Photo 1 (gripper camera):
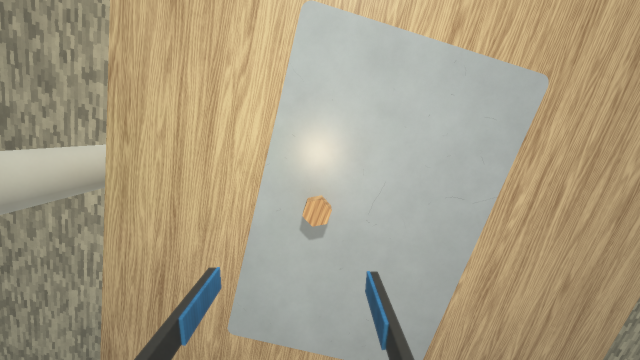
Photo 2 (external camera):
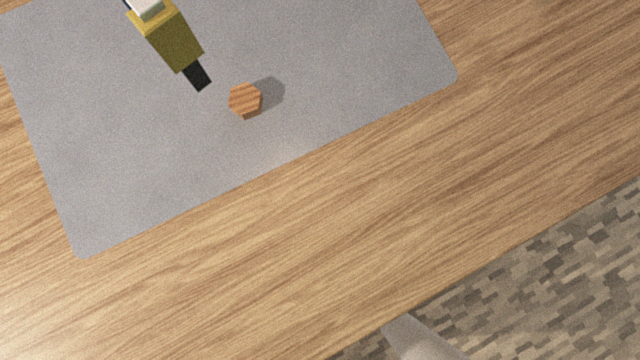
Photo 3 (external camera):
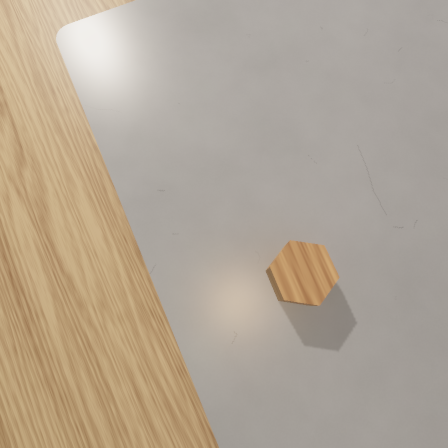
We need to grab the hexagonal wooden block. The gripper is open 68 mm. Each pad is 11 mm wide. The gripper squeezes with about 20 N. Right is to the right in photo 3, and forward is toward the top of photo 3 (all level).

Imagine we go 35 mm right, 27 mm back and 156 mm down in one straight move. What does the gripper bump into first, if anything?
Nothing
